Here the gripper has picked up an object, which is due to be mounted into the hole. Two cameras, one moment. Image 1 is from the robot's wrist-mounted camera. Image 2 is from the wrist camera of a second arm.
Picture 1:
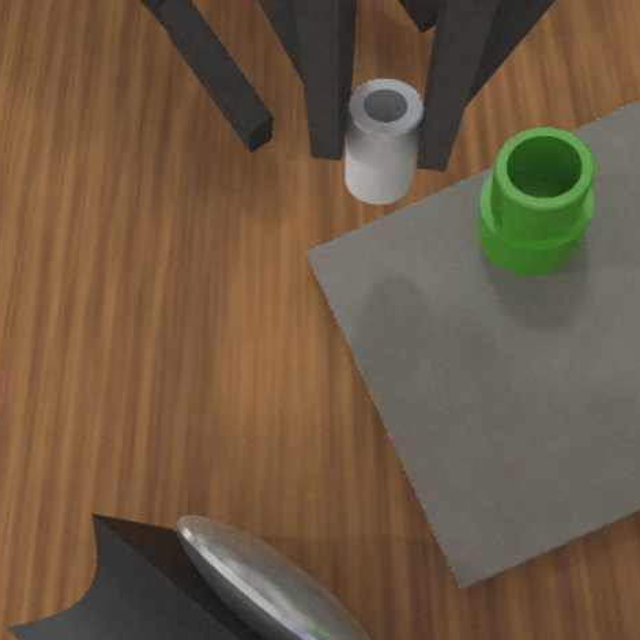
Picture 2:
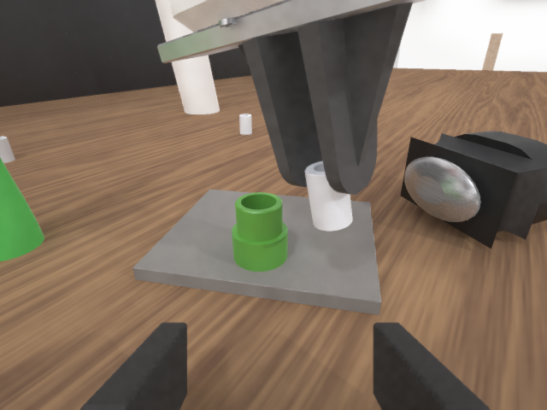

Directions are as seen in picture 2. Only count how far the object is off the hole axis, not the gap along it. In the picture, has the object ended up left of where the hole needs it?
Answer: No
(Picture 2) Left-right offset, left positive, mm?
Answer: -25.6 mm
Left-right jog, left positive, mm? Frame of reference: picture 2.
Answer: 25.6 mm
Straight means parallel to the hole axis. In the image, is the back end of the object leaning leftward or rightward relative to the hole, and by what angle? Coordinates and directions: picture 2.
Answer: Leftward, 10°
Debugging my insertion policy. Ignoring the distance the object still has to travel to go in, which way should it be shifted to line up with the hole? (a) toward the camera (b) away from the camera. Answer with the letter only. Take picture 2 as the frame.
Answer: b
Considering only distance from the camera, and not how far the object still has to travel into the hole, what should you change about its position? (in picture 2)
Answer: Move it farther from the camera
